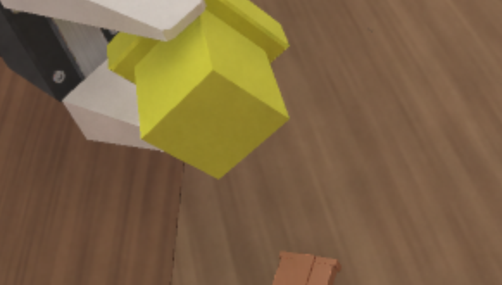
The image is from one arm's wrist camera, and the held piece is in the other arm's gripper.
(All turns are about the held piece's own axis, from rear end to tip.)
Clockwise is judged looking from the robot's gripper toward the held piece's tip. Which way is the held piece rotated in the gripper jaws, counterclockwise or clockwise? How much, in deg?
30 deg clockwise
